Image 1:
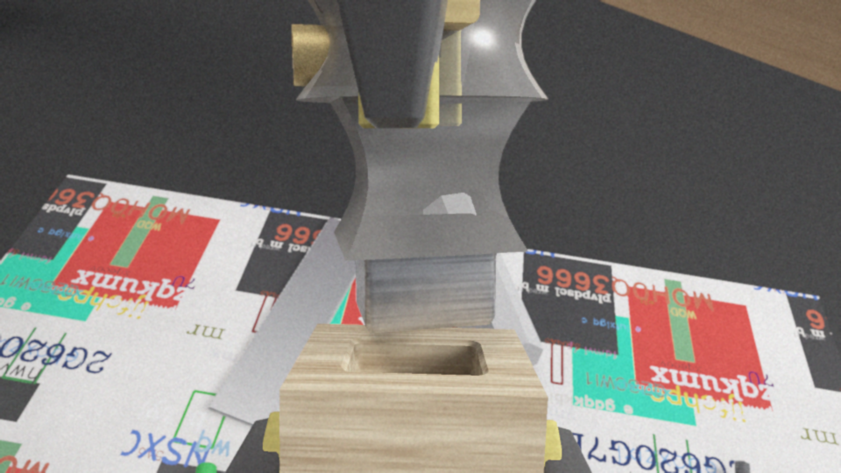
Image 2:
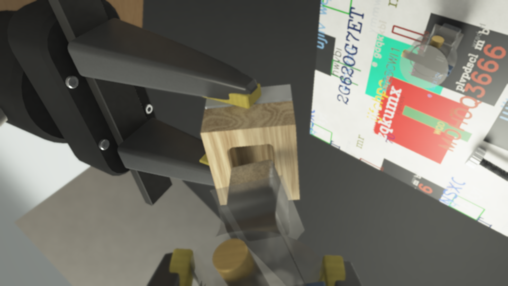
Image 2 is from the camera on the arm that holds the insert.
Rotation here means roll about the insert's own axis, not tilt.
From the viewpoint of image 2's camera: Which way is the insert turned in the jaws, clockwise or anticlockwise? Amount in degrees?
20° anticlockwise
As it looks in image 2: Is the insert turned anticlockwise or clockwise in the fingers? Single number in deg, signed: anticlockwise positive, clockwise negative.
20
